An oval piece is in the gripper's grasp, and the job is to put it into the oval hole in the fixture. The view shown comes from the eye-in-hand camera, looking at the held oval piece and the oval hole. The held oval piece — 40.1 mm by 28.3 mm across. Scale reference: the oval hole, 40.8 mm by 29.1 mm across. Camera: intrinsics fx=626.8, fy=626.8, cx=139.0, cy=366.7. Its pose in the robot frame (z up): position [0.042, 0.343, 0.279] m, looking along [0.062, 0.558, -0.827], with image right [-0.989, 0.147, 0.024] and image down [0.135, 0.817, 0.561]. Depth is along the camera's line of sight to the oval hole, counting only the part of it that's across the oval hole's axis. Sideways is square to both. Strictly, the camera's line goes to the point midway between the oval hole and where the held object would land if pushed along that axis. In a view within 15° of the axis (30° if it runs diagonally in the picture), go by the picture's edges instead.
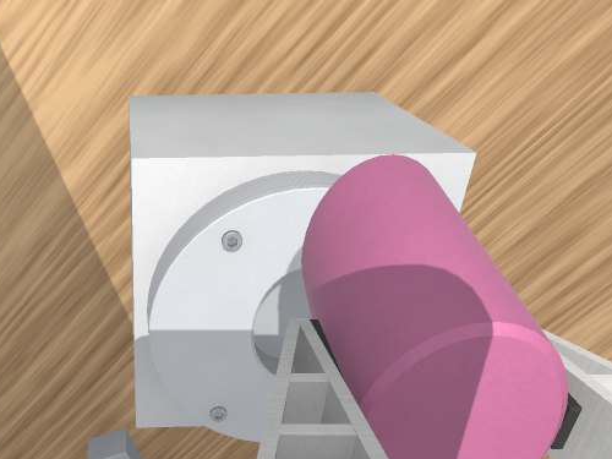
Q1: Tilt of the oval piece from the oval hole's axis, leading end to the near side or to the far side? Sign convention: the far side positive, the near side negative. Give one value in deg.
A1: 0
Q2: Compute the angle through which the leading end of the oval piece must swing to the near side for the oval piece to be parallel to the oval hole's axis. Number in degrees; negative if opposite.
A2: 0
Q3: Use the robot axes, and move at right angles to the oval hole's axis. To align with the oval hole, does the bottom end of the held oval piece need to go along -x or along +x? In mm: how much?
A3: +x, 3.8 mm
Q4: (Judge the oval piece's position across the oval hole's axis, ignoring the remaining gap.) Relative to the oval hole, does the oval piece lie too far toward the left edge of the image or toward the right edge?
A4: It lies too far toward the right edge.
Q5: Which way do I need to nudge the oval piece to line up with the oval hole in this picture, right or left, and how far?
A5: Left, 24.9 mm
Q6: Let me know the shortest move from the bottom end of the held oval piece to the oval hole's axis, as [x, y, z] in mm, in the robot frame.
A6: [3.8, 48.7, 0.0]
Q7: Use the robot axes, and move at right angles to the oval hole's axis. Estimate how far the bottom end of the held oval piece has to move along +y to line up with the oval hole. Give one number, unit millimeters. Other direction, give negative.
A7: +48.7
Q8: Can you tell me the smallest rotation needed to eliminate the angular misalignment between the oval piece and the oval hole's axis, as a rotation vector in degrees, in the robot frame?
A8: [4, -7, 0]
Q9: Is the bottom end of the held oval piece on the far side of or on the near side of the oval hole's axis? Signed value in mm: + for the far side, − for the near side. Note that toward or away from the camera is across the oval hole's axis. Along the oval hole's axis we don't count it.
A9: -42.1
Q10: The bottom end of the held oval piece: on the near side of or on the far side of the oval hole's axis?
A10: near side
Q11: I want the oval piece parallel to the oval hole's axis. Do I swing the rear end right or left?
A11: right
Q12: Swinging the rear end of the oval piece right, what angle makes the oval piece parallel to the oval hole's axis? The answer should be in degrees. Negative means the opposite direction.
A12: +8
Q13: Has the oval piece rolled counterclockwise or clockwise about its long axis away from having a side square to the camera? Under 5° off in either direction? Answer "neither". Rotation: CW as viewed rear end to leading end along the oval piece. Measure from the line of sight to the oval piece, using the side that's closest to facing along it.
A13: clockwise
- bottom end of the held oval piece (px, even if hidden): [369, 245]
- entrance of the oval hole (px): [299, 328]
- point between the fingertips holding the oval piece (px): [399, 337]
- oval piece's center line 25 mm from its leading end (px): [396, 310]
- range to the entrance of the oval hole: 20.7 cm
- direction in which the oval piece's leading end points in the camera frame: [0.09, -0.63, 0.77]
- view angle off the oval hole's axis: 34°
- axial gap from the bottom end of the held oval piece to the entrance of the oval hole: 47.6 mm
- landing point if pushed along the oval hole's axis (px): [312, 176]
